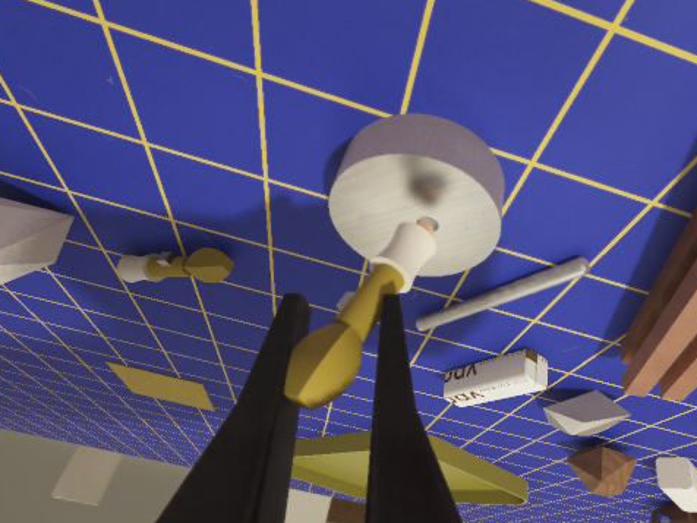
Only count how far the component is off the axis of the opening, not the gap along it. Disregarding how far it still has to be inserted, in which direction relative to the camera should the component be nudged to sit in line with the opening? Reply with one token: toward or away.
away

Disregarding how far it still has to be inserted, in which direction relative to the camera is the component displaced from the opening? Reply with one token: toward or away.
toward

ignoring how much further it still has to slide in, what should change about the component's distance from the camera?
make it farther

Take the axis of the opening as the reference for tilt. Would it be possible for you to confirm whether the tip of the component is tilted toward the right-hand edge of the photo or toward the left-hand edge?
It is tilted toward the right-hand edge.

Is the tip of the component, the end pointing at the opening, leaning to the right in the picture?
Yes
